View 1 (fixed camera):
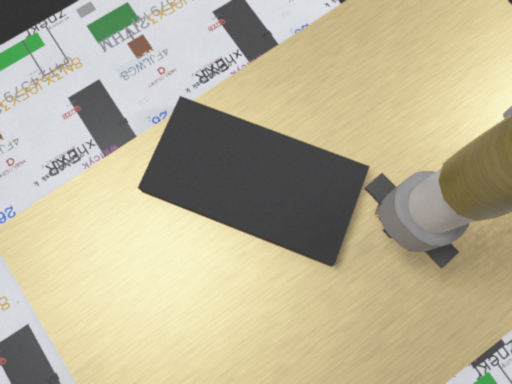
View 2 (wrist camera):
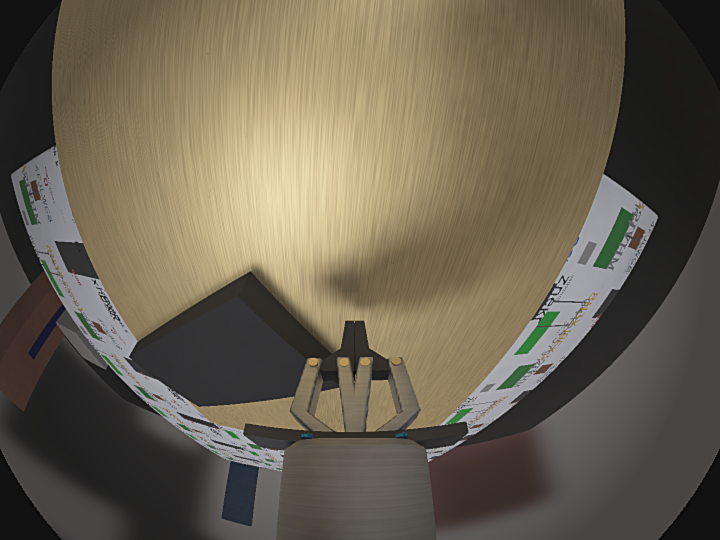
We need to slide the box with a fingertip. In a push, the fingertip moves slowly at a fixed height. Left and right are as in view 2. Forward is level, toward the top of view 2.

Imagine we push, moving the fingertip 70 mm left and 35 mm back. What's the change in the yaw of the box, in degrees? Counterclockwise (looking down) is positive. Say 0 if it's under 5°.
0

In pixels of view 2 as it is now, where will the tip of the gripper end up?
(259, 355)

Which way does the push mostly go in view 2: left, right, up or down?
left

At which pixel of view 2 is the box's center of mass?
(212, 365)

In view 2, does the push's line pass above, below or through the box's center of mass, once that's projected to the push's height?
Through it

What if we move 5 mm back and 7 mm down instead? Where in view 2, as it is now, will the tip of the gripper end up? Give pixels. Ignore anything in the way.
(355, 323)

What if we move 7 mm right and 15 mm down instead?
(365, 308)

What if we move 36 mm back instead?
(355, 360)

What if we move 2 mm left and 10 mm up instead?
(351, 339)
